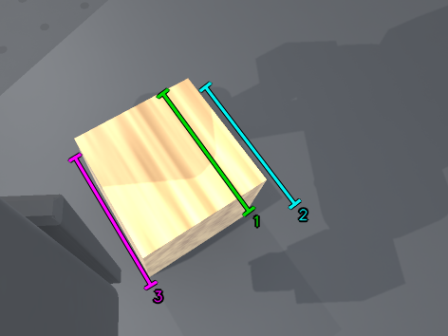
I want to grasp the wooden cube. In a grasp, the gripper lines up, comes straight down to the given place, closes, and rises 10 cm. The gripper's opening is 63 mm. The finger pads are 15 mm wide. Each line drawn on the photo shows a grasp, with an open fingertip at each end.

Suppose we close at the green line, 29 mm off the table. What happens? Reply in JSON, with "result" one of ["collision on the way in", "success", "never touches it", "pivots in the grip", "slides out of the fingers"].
{"result": "success"}
